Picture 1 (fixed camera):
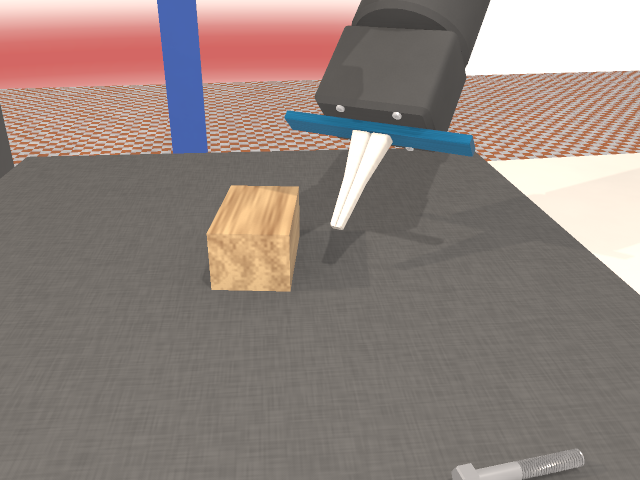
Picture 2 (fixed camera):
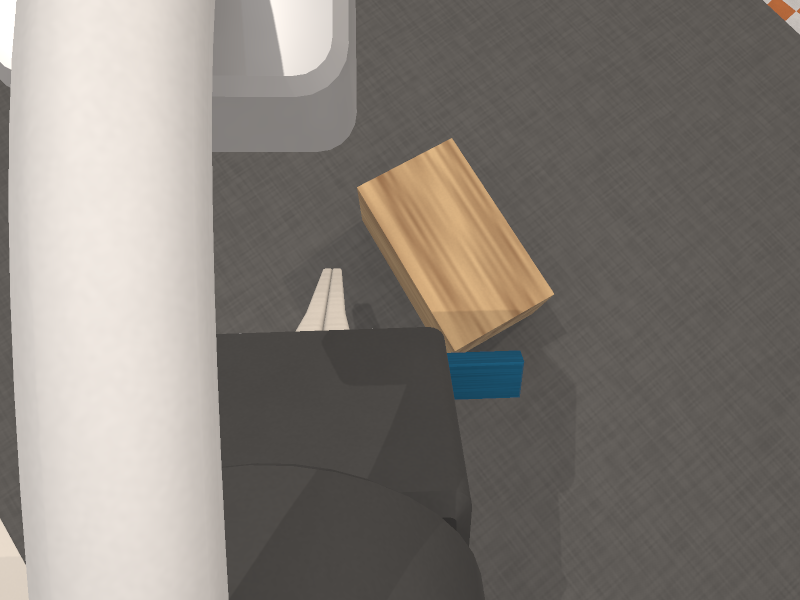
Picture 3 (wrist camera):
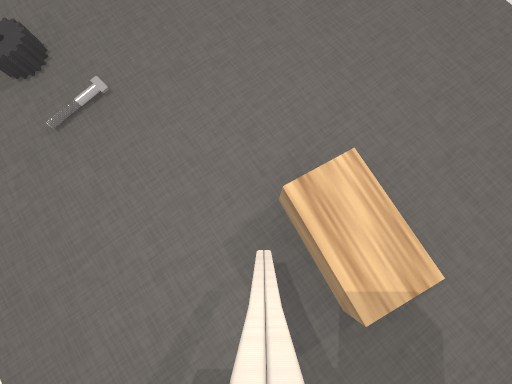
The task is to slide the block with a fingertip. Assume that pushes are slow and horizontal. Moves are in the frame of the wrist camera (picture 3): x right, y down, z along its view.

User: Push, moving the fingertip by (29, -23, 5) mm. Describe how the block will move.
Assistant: It slides, and turns clockwise by about 20° (seen from above).

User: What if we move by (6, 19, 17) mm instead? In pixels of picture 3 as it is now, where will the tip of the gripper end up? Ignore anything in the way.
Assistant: (273, 280)

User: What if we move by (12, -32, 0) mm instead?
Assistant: (289, 186)

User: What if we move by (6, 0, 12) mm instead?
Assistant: (273, 247)
